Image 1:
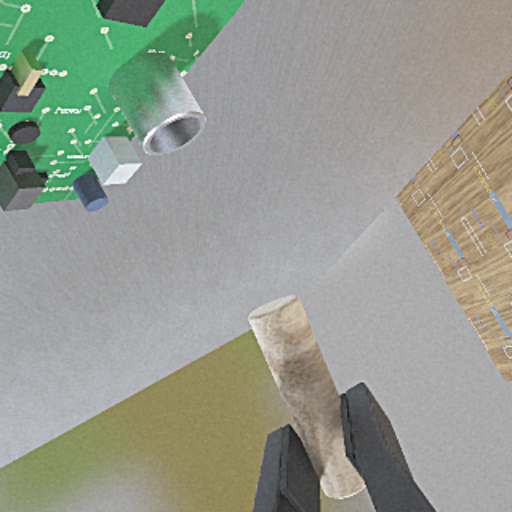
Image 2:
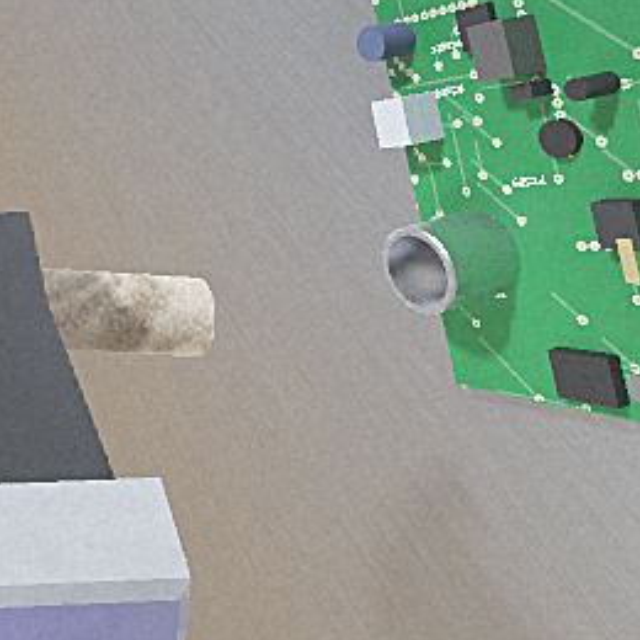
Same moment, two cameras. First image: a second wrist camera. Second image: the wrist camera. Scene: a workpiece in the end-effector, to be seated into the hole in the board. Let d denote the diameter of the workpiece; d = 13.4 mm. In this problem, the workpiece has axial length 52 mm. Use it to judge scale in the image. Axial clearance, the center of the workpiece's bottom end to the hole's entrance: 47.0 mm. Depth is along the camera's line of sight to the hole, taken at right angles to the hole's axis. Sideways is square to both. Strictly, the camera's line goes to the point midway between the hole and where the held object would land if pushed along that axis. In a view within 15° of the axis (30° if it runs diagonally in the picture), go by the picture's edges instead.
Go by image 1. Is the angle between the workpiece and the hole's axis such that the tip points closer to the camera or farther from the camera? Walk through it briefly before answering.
If it were straight, the workpiece would be seen about 84° from end-on
It's seen about 100° from end-on
Its rear end leans 100 - 84 = 16° farther from the camera, so its tip points closer to the camera
Answer: closer
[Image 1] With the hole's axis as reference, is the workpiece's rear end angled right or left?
left
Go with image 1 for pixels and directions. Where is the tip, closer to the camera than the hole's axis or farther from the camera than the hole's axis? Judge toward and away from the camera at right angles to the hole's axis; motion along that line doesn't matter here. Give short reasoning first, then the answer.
Image 1: tip at (272, 305), hole at (175, 135)
Image 2: tip at (200, 316), hole at (416, 270)
Let g be the gap along the axis, d the offset away from image 1's camera, and s the offset to the right in image 1
s ≈ -0.4 mm
In image 1 it looks 44.1 mm out along the axis: 0.91 g + 0.41 d = 44.1
In image 2 it looks -2.7 mm across the axis (down is positive): -0.8 d + 0.6 s = -2.7
Solving: g = 47.1 mm, d = 3.1 mm
Answer: farther
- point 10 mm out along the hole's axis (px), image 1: (196, 170)
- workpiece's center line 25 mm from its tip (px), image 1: (310, 395)
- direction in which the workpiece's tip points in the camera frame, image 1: [-0.37, -0.90, -0.23]
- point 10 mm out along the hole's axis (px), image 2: (375, 282)
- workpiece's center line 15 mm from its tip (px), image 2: (119, 312)
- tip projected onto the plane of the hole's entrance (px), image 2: (404, 258)
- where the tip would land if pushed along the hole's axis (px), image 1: (177, 141)
